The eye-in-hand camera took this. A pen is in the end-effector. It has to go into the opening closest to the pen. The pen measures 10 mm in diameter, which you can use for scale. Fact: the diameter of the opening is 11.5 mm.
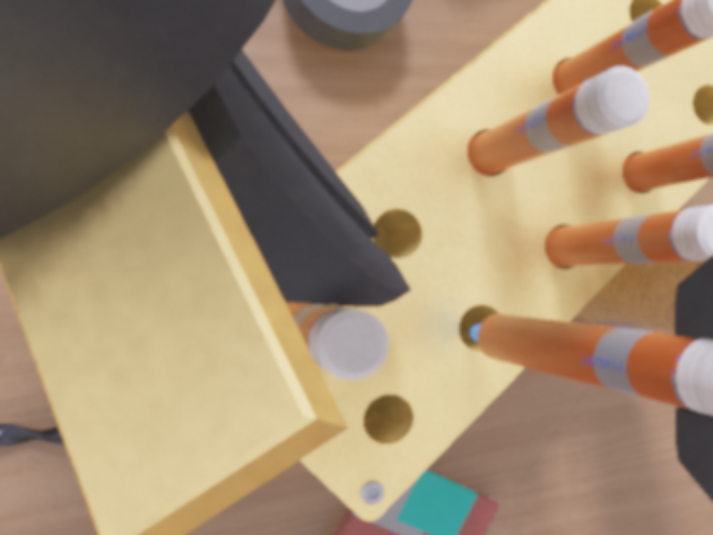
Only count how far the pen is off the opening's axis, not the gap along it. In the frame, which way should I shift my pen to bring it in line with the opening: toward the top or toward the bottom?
top

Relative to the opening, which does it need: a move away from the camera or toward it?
away

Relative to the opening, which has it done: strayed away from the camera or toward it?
toward

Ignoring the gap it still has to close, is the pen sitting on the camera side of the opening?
Yes
